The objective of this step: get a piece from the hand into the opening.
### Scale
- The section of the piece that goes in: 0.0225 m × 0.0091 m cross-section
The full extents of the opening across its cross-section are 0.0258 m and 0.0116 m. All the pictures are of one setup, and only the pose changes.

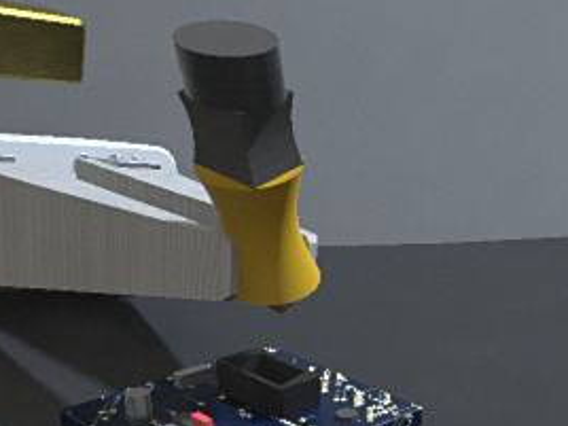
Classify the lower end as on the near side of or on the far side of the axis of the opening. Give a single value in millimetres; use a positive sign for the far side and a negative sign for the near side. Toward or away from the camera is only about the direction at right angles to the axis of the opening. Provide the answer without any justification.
-0.7
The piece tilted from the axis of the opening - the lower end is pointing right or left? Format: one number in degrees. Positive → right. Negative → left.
7
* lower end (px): [274, 303]

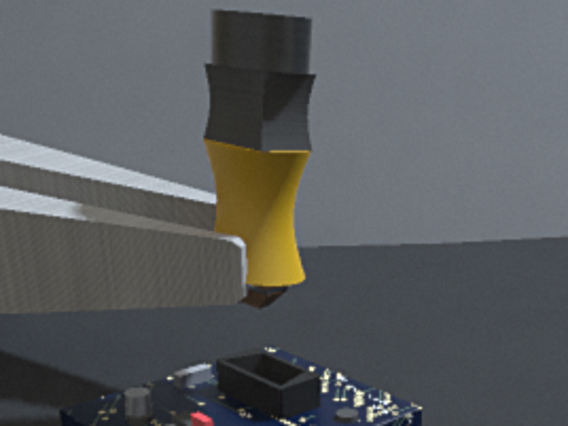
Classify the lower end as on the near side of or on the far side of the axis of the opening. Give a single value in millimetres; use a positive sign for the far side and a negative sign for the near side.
-4.8
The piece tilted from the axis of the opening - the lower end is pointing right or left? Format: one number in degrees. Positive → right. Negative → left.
-4
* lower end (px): [252, 302]

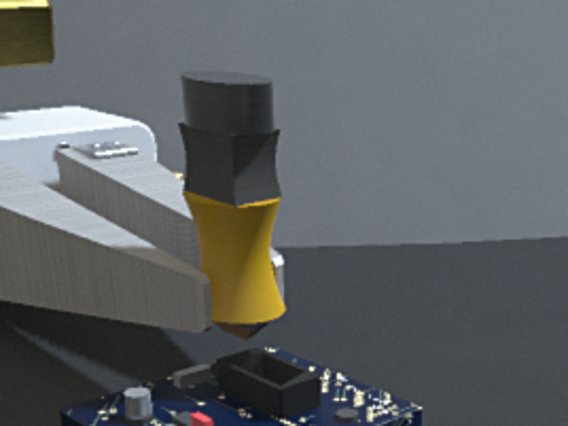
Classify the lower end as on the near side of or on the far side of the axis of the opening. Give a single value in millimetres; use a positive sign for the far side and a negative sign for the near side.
14.6
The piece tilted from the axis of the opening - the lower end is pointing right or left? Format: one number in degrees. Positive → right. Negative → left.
0
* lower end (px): [239, 333]

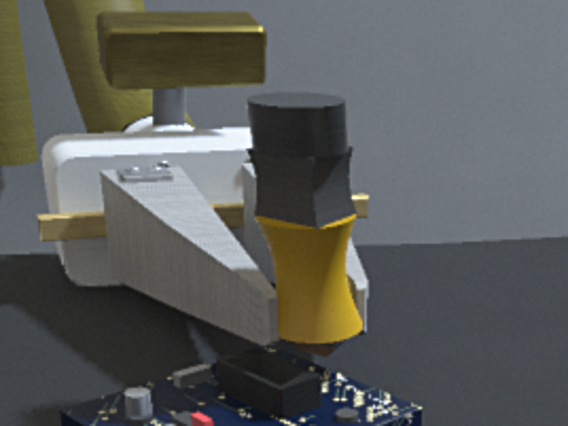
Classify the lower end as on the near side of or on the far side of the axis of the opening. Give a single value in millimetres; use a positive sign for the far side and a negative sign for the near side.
10.4
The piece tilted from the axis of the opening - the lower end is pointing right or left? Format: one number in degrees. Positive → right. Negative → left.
4
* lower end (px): [317, 350]

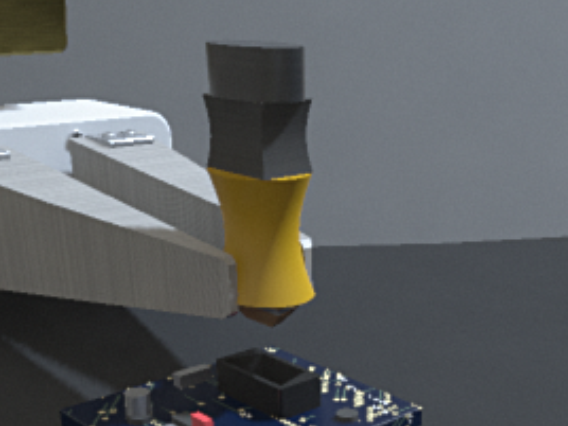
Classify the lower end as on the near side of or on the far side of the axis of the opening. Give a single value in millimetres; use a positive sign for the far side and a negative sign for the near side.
0.0
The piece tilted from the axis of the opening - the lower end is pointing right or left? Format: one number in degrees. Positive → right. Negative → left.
0
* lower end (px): [265, 320]

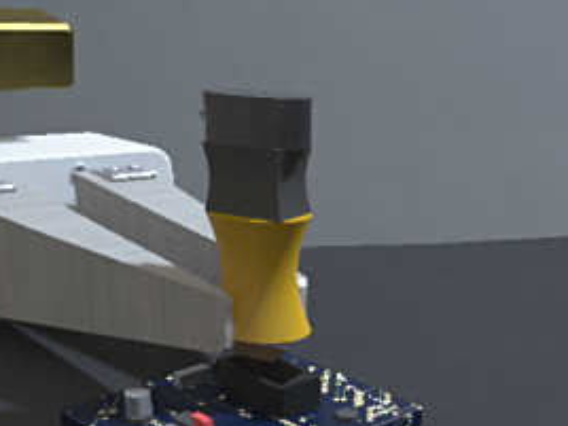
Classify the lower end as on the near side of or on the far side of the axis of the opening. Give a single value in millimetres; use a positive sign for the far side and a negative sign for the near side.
4.1
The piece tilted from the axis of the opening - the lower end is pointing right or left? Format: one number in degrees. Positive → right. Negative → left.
-2
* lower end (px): [260, 355]

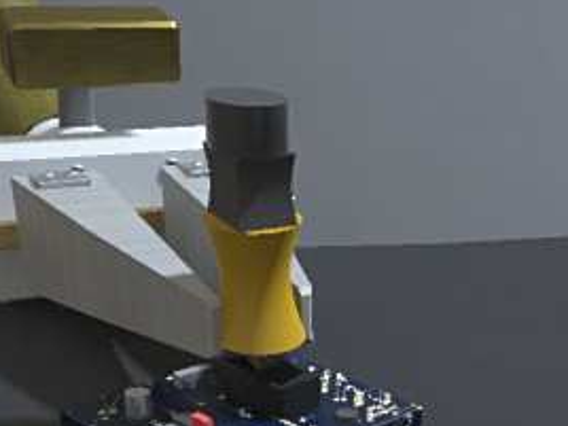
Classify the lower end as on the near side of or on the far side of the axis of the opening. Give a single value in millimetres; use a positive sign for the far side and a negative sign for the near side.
-1.4
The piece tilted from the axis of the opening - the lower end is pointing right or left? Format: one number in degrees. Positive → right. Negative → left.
1
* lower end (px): [259, 361]
